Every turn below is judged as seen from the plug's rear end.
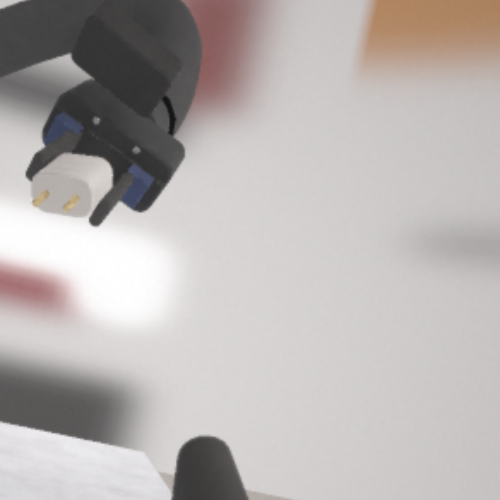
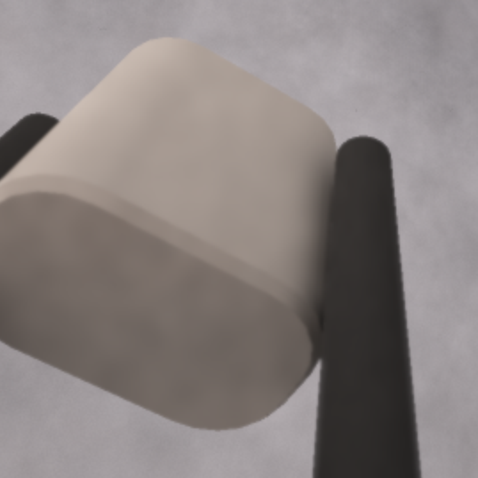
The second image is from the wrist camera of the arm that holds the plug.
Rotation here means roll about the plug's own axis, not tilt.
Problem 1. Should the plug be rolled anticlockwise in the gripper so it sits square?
yes
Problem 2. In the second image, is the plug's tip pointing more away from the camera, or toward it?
away
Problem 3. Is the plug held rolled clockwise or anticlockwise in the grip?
clockwise
